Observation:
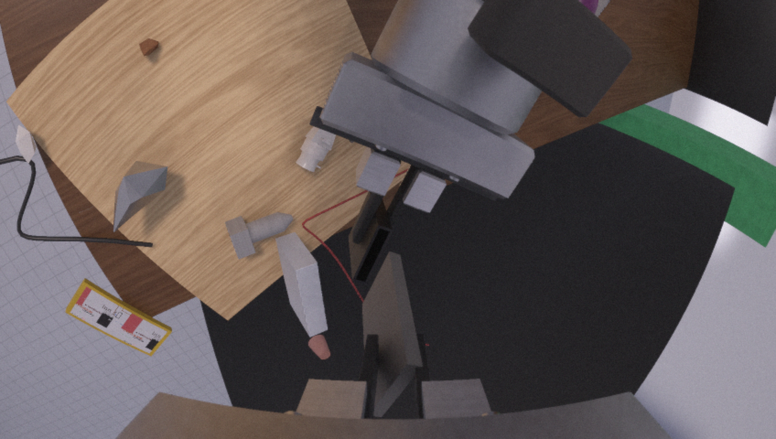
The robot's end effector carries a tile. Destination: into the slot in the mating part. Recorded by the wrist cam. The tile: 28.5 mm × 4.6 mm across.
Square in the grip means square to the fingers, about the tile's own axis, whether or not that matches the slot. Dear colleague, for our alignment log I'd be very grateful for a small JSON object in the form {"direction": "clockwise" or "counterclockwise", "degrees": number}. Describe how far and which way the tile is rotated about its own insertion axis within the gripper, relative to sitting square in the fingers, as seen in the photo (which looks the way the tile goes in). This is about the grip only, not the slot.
{"direction": "clockwise", "degrees": 25}

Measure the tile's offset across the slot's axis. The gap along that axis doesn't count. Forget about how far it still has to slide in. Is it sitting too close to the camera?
Yes

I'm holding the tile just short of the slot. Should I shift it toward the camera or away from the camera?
I should shift it away from the camera.

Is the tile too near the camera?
Yes

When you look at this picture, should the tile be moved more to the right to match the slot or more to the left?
left

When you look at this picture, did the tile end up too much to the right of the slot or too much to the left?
right

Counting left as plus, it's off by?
-1.4 mm

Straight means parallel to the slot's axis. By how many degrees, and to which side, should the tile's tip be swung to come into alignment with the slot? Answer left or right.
4 degrees, left

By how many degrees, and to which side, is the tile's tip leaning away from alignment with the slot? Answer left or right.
4 degrees, right

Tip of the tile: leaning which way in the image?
Right

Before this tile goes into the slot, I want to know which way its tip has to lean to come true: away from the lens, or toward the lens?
Away from the lens

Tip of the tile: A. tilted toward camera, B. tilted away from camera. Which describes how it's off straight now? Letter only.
A
